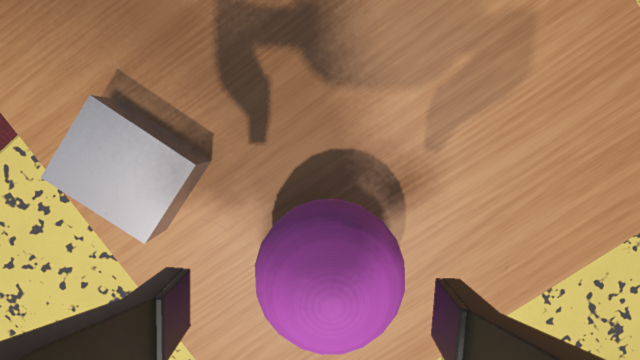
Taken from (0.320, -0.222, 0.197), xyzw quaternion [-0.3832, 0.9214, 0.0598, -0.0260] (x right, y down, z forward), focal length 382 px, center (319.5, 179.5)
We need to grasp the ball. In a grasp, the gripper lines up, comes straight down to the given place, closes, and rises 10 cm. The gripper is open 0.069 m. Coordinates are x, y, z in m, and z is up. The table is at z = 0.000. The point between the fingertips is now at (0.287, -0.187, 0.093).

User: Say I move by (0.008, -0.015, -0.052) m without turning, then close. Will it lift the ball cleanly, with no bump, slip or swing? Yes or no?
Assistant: No

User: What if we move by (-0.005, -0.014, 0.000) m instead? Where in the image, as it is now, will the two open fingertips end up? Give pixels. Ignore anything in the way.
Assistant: (237, 274) and (480, 284)

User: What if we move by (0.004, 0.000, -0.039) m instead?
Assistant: (218, 246) and (396, 253)
